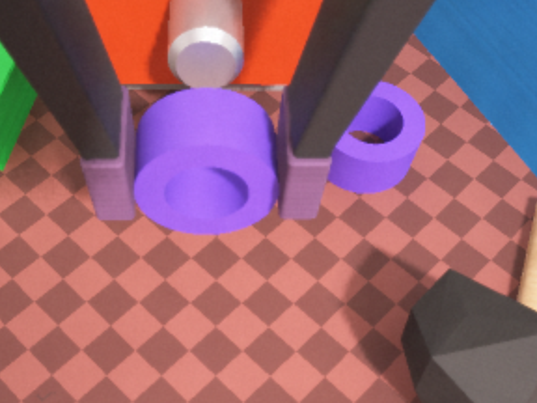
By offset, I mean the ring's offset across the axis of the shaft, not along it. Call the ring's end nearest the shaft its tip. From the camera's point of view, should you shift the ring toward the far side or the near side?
The near side
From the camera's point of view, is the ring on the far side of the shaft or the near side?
The far side
